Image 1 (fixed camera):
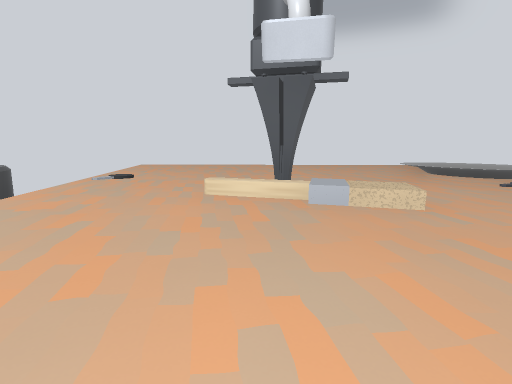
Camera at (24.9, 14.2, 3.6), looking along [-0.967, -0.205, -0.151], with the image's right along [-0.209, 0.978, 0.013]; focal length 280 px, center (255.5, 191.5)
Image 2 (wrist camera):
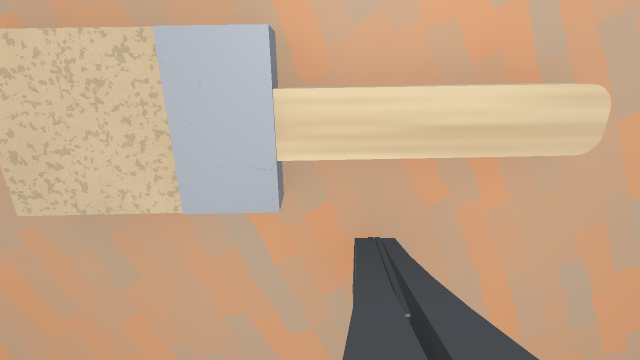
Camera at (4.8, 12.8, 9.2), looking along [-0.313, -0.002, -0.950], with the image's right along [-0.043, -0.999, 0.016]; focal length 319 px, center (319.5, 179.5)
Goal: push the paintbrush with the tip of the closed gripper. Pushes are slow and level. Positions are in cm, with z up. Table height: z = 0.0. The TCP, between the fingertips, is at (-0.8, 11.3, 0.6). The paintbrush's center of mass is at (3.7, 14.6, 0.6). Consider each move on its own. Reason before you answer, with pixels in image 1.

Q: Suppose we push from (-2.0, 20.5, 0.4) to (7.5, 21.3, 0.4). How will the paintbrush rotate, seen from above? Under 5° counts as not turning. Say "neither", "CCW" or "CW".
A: Center of mass: (319, 190)
Path: (386, 186) to (442, 208)
Looking along the push, its line passes 6.4 cm left of the center of mass.
Pushing on the left turns it clockwise.
Answer: CW

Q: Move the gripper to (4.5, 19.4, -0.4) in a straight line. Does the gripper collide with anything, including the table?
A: Path of the gripper's tip: (282, 182) to (390, 209)
Height above the table: 0.6 cm to -0.4 cm
After 2.4 cm, a finger hits the paintbrush at (312, 178).
Answer: Yes

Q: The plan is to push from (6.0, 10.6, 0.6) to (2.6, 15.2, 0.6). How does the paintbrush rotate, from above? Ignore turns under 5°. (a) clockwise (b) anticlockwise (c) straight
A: Center of mass: (319, 190)
Path: (261, 192) to (327, 188)
Looking along the push, its line passes 0.5 cm left of the center of mass.
Pushing on the left turns it clockwise.
Answer: a

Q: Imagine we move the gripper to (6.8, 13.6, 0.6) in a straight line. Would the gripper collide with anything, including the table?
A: Path of the gripper's tip: (282, 182) to (304, 196)
Height above the table: 0.6 cm to 0.6 cm
After 2.7 cm, a finger hits the paintbrush at (295, 180).
Answer: Yes.

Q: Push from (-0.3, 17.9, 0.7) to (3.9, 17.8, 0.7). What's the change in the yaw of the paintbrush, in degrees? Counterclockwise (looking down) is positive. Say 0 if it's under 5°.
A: Center of mass: (319, 190)
Path: (358, 184) to (365, 191)
Looking along the push, its line passes 3.2 cm left of the center of mass.
Pushing on the left turns it clockwise.
Answer: -20
